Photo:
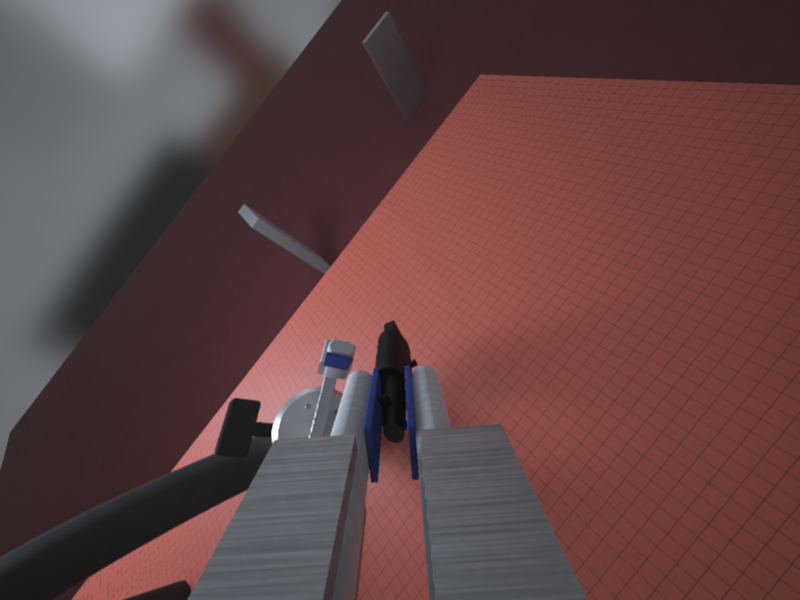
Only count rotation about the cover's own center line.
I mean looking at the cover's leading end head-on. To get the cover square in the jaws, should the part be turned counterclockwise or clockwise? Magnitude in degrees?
21° counterclockwise
